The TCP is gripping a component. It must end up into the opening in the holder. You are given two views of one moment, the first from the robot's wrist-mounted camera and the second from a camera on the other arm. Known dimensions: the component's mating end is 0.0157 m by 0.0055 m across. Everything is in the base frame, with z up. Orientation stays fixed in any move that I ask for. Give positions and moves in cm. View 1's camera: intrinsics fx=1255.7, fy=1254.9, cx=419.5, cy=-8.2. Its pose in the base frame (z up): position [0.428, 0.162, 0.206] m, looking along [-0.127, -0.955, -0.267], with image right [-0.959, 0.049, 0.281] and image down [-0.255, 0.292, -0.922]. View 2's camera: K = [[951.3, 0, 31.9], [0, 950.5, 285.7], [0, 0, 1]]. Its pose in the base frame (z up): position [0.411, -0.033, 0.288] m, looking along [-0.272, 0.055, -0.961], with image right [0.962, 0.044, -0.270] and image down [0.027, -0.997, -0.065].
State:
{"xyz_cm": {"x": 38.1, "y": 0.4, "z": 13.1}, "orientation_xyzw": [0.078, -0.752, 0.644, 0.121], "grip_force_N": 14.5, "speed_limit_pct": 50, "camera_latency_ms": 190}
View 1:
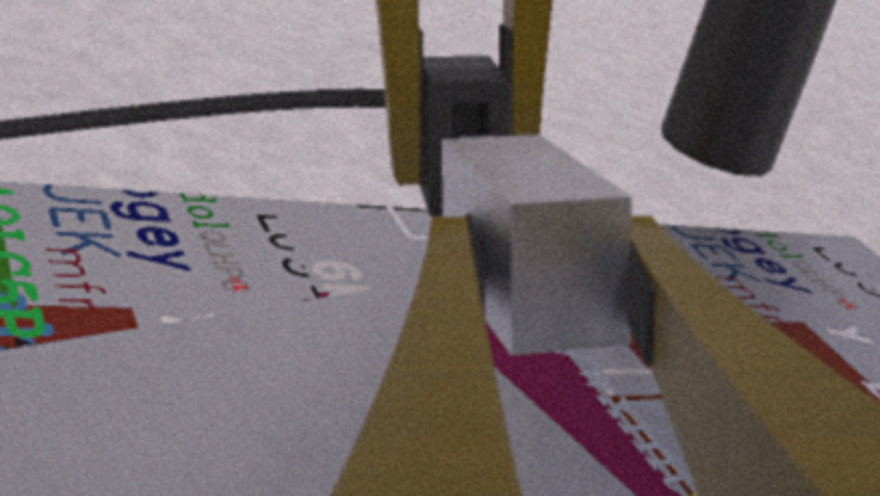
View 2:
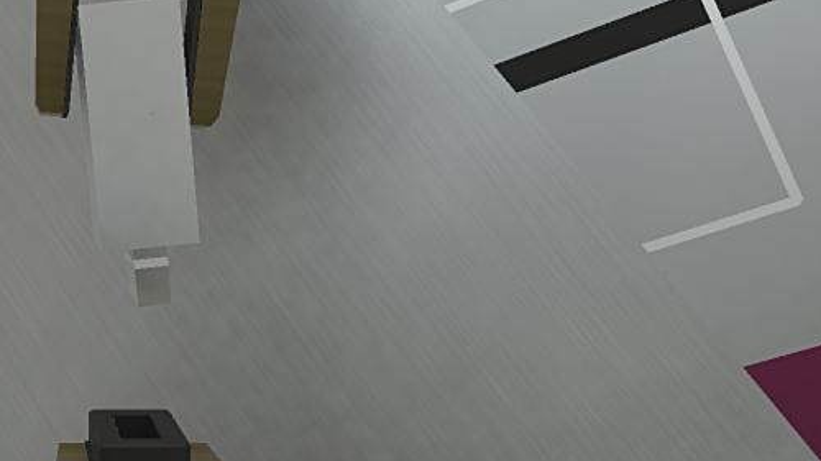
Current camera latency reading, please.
190 ms
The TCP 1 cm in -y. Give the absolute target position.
{"x": 38.1, "y": -0.6, "z": 13.1}
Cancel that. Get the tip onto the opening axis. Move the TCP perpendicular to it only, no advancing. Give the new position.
{"x": 37.9, "y": 0.4, "z": 13.1}
